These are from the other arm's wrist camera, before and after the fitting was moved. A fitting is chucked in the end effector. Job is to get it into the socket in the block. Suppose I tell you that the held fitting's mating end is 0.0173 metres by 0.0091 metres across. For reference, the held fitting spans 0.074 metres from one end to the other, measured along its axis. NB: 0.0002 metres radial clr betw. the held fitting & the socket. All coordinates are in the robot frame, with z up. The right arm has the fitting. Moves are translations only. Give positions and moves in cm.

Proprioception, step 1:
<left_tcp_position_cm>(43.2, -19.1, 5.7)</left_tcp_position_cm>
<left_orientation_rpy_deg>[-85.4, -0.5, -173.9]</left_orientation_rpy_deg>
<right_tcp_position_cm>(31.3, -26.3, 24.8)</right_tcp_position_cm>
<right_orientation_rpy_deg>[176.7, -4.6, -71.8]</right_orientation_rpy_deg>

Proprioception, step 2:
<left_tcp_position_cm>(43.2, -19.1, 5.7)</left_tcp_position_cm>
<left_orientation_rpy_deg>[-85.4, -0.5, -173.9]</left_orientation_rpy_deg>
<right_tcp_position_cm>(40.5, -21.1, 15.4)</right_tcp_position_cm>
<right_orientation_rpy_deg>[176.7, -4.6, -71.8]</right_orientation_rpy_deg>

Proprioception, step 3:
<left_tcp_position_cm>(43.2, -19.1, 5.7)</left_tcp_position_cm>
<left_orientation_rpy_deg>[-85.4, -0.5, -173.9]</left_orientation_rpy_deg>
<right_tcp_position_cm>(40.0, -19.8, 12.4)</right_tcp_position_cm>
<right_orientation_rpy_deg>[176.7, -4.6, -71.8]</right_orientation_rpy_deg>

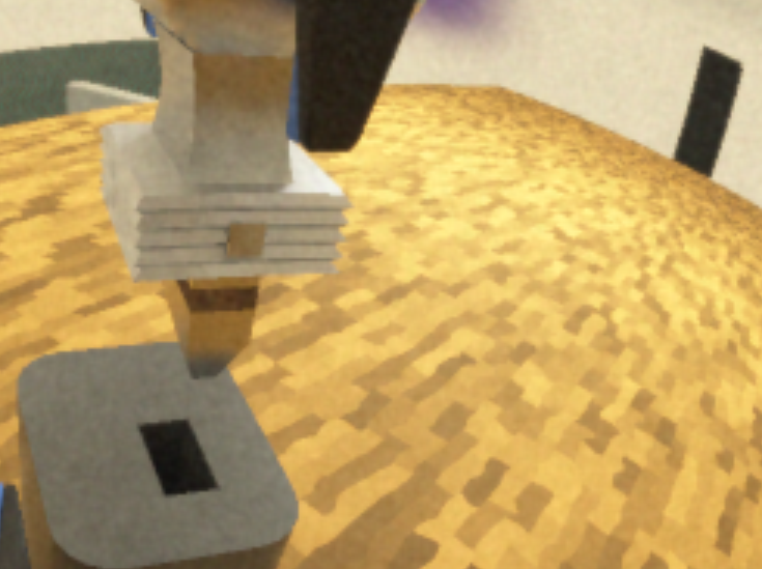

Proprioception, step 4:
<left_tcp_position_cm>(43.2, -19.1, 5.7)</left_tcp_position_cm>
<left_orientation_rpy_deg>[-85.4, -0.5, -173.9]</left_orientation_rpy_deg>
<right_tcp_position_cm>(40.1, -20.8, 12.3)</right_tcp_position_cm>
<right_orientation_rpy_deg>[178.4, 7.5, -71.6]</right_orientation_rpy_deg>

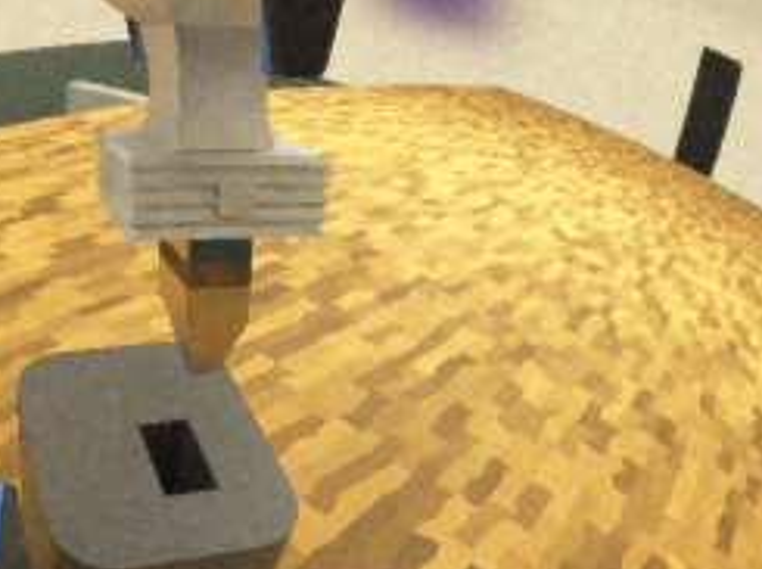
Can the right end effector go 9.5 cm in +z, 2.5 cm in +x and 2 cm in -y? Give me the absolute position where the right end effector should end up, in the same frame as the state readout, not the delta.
(42.6, -22.8, 21.8)
